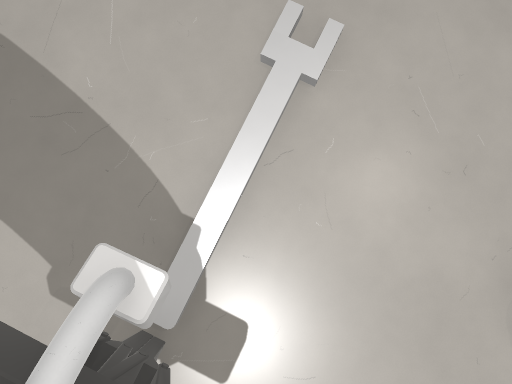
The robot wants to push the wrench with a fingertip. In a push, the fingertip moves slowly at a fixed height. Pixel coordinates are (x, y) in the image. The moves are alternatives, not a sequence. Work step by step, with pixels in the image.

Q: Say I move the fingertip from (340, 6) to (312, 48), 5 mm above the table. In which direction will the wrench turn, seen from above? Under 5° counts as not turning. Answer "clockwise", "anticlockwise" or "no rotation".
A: Center of mass: (248, 147)
Looking along the push, its line passes 2 mm right of the center of mass.
That leaves almost no lever to turn it.
Answer: no rotation

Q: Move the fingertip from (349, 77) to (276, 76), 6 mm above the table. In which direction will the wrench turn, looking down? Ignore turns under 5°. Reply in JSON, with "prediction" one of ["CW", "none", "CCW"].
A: Center of mass: (248, 147)
Looking along the push, its line passes 57 mm right of the center of mass.
Pushing on the right turns it counterclockwise.
Answer: {"prediction": "CCW"}

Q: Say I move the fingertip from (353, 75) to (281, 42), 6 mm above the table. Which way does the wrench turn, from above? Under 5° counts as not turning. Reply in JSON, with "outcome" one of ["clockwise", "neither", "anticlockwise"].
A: Center of mass: (248, 147)
Looking along the push, its line passes 87 mm right of the center of mass.
Pushing on the right turns it counterclockwise.
Answer: {"outcome": "anticlockwise"}
